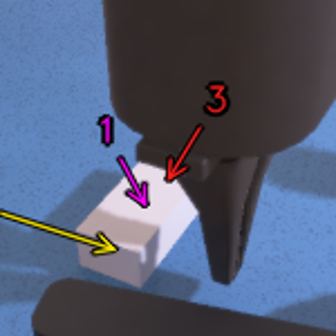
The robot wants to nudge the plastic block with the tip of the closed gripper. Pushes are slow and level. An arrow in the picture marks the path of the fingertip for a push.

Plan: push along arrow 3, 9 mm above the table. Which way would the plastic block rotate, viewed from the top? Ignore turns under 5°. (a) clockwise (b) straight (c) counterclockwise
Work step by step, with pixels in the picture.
The push goes from [200, 127] to [169, 178].
In the picture, it goes mostly down.
The center of mass is at [148, 212].
The push's line passes through the center of mass.
Pushing down, through the center of mass, slides it with almost no turn.
Answer: b
